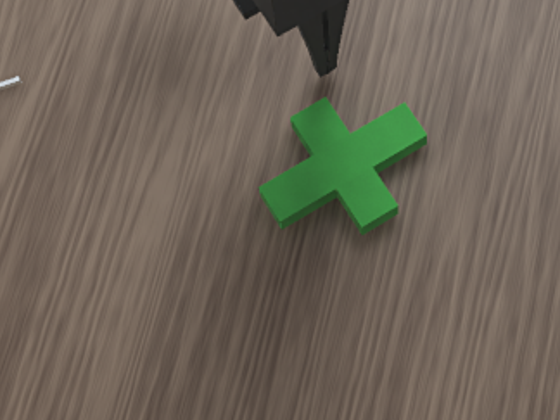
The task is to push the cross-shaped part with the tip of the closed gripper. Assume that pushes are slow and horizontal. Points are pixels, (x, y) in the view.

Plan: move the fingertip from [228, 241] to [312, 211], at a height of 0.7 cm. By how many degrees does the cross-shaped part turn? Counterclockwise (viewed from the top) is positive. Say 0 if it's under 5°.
10

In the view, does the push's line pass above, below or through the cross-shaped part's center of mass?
Below it

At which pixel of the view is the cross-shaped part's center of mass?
[343, 165]
